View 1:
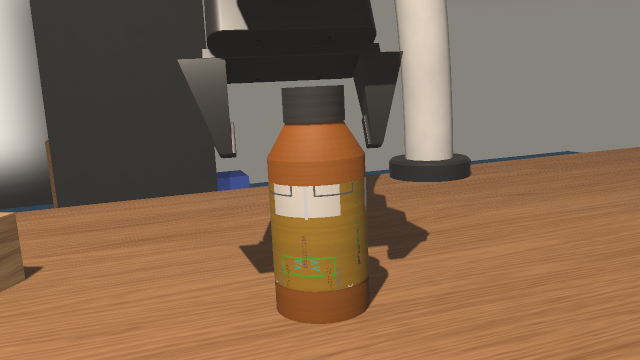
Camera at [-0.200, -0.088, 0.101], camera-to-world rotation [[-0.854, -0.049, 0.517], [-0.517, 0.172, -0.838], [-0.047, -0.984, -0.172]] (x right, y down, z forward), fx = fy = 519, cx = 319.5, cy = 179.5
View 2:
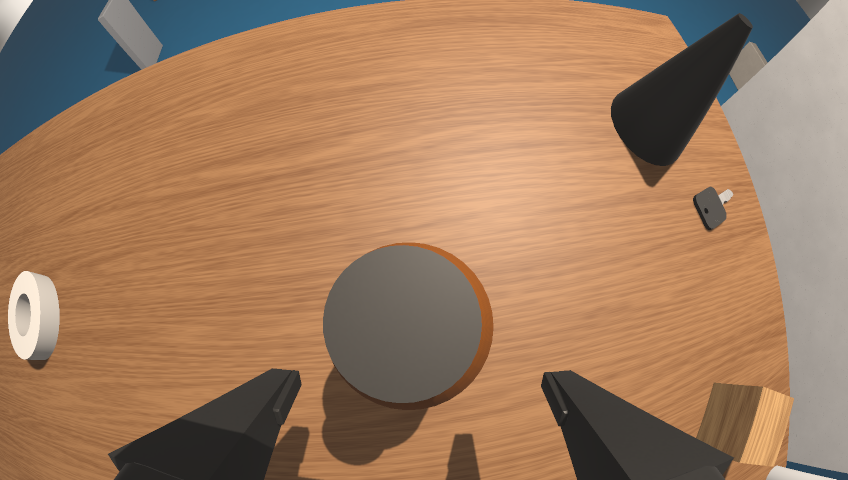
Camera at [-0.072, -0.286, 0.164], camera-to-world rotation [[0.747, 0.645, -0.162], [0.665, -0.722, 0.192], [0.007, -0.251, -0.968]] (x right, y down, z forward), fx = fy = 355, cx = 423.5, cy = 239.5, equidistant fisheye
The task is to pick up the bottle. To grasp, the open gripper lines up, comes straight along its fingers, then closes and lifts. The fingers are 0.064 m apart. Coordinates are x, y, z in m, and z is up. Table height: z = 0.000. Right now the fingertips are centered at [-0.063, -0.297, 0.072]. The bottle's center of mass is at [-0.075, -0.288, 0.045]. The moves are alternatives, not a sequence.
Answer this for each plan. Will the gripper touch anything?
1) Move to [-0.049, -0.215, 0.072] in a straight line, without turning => Yes
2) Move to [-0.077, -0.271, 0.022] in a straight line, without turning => Yes
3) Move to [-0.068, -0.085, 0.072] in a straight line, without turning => Yes
